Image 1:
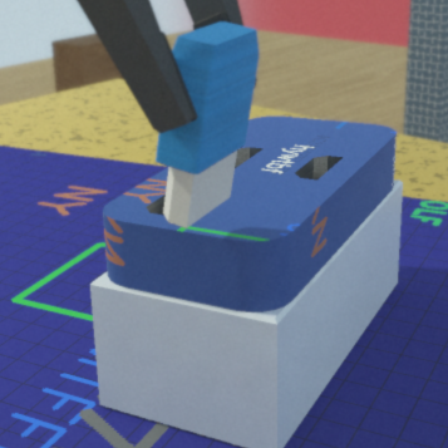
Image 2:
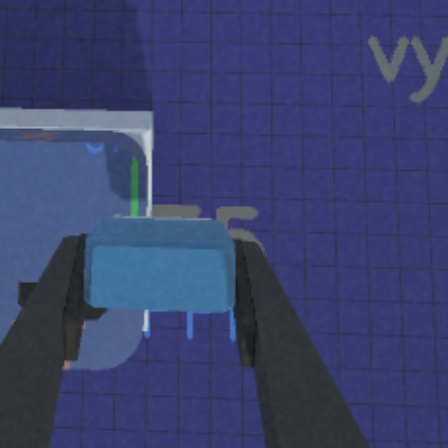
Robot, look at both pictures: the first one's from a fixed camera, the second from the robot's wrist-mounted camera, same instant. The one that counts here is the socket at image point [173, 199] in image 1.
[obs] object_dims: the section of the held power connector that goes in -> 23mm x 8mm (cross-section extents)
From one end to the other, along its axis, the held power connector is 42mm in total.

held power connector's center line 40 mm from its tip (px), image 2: (159, 275)
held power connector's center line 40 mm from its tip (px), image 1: (217, 43)
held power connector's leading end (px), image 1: (194, 207)
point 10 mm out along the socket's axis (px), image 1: (172, 164)
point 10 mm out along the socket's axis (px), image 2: (57, 321)
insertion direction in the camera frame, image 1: [0.05, 0.94, 0.35]
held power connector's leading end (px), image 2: (162, 235)
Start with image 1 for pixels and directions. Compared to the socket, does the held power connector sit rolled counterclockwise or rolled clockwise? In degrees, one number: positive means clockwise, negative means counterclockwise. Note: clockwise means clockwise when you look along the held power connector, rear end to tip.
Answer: 0
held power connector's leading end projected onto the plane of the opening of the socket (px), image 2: (162, 223)
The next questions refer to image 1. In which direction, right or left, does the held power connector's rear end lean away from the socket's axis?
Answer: right
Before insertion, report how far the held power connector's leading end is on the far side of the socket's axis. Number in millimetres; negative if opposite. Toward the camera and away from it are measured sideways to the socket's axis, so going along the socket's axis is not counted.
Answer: -30.2
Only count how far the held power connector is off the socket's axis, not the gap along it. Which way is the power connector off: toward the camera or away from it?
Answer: Toward the camera, 30.2 mm.
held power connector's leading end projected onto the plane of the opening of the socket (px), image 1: (195, 241)
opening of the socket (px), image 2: (64, 301)
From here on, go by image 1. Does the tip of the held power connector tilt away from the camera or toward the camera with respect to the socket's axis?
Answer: away
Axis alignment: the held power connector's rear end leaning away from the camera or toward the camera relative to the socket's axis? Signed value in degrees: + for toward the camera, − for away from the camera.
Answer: +4
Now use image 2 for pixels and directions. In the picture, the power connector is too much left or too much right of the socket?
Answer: Too much right
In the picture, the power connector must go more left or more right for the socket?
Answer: More left
